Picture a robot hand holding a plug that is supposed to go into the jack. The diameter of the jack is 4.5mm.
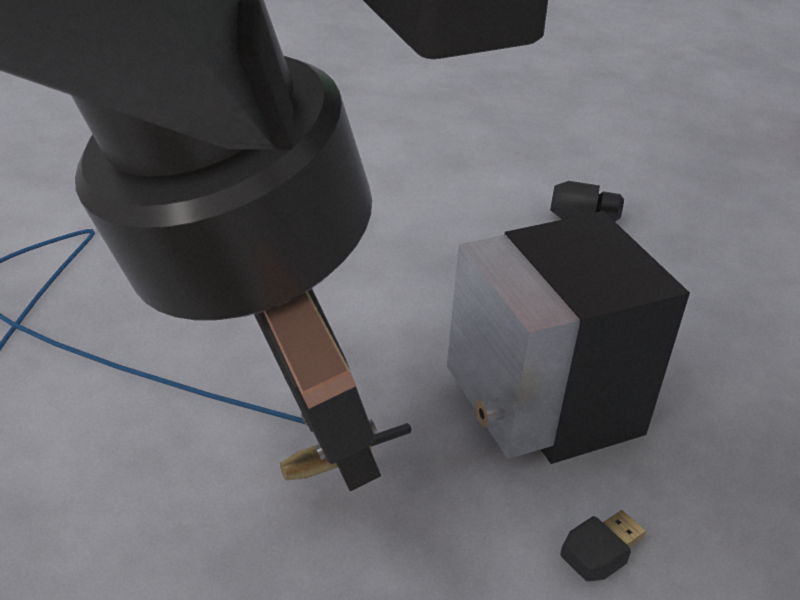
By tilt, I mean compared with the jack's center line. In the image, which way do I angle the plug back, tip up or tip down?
Tip down
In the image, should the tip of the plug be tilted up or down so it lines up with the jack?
down
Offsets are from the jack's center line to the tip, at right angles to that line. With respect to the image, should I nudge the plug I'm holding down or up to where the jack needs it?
down
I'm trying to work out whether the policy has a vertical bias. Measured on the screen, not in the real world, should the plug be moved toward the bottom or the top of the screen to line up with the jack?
Bottom
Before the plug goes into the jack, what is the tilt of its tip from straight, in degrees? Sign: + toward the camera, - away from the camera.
-3°
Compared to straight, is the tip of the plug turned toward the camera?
No
